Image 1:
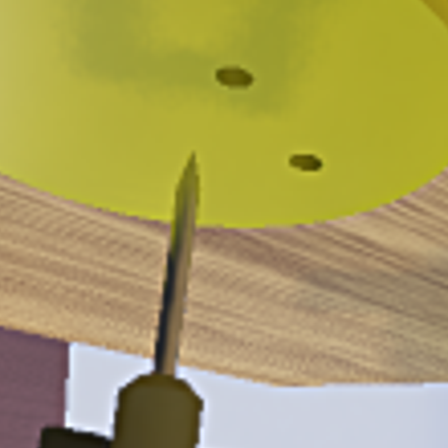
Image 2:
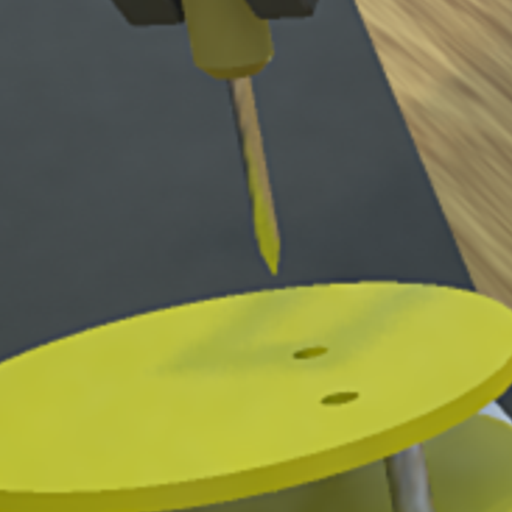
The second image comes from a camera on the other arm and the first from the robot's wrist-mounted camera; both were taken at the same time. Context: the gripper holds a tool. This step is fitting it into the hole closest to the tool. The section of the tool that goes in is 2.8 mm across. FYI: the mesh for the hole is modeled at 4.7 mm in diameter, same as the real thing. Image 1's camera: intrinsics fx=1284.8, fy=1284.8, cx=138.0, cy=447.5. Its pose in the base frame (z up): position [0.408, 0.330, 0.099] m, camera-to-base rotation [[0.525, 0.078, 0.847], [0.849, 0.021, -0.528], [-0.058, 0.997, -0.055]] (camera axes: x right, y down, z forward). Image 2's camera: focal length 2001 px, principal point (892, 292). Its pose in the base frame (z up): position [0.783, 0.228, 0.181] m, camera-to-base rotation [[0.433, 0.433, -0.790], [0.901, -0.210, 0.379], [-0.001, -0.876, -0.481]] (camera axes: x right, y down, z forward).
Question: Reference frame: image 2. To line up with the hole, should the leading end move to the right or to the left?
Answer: right
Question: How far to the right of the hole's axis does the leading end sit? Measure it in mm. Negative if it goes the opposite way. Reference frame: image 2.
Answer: -3
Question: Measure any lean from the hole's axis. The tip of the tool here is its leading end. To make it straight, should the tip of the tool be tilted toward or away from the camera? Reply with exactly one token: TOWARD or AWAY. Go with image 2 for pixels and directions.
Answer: TOWARD
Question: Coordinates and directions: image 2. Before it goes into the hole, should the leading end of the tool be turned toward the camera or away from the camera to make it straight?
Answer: toward
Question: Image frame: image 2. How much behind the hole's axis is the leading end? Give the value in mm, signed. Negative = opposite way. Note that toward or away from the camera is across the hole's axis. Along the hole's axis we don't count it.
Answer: 2
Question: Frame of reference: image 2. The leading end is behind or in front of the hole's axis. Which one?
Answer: behind
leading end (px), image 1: (193, 153)
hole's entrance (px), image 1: (234, 77)
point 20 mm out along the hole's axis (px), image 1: (208, 230)
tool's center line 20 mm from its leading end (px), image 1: (171, 316)
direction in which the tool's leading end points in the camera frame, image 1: [0.13, -0.97, 0.18]
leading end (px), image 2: (274, 274)
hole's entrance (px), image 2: (310, 352)
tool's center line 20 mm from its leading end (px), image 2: (247, 130)
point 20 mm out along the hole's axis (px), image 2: (282, 209)
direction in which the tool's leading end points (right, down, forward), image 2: [0.06, 0.93, 0.36]
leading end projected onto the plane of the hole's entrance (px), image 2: (290, 352)
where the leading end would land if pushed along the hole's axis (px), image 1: (208, 69)
